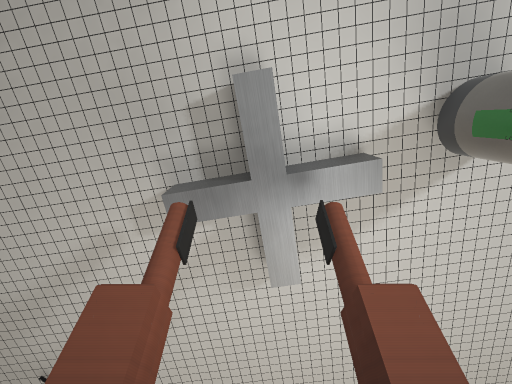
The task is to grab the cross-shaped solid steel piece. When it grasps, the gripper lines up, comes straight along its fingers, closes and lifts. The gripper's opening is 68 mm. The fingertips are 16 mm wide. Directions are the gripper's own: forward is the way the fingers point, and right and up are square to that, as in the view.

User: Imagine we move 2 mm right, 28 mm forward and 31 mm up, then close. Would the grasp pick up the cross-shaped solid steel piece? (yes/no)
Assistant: no

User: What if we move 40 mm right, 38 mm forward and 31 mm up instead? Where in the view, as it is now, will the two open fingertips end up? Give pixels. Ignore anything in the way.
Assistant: [266, 125] and [382, 125]

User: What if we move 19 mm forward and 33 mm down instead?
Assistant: [208, 221] and [304, 221]

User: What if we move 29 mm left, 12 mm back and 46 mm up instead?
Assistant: [90, 151] and [268, 151]

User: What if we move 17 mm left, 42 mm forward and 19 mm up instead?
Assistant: [175, 140] and [282, 140]

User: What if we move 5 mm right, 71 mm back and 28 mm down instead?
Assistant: [186, 382] and [351, 381]

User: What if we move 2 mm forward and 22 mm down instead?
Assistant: [202, 231] and [310, 231]
